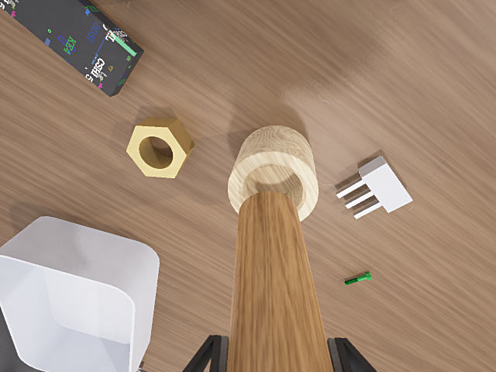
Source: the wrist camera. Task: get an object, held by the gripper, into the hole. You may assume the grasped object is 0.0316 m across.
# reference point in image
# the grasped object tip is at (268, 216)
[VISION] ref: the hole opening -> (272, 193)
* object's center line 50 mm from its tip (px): (273, 297)
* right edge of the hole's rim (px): (302, 196)
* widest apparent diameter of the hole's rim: 61 px
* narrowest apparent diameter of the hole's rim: 52 px
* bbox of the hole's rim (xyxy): [241, 166, 303, 218]
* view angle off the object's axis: 38.2°
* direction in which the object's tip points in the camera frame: [0.02, -0.53, 0.85]
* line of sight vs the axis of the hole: 32.1°
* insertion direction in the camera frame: [0.13, -0.51, 0.85]
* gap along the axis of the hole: 25 mm
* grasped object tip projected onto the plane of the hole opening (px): (270, 191)
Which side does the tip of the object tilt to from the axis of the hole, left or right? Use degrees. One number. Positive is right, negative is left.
-6.4
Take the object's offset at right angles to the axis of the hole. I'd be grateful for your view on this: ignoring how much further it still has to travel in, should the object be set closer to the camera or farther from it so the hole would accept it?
farther
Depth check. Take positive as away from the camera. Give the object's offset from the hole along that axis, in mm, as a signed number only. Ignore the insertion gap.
-1
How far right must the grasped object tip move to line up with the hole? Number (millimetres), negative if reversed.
1
